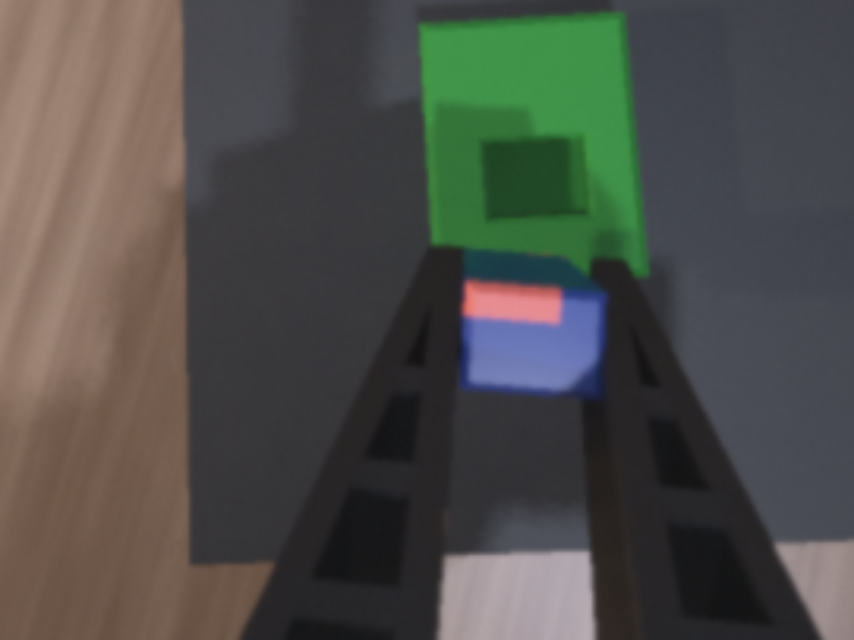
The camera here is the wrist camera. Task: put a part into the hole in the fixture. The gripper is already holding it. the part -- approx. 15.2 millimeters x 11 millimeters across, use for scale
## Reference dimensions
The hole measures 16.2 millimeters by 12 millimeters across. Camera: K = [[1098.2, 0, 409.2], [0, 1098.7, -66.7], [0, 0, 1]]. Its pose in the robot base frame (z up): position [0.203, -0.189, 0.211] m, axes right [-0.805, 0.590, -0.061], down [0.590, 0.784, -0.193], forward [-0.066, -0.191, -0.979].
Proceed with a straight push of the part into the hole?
Not yet. Turn the part 7° counterclockwise, as seen from its rear end. Shift the part 5.0 mm right and 15.7 mm toward the top of the picture. Then push it straight in.
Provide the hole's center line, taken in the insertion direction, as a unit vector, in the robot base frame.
[0.00, 0.00, -1.00]
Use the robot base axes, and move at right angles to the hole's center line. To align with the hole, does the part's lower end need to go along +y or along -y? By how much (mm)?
9.7 mm -y
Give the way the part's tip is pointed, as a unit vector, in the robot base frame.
[0.02, -0.02, -1.00]
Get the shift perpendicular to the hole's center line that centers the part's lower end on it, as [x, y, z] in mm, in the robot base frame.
[-13.3, -9.7, 0.0]
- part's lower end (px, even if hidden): (510, 289)
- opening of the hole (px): (537, 178)
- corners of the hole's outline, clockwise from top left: (484, 142), (584, 137), (591, 213), (489, 219)
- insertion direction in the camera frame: [0.06, 0.19, 0.98]
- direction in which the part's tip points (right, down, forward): [0.03, 0.19, 0.98]
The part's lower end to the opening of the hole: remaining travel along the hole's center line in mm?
Hard to tell when looking along the axis: roughly 3 to 23 mm. A side view would settle it.
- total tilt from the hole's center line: 2°
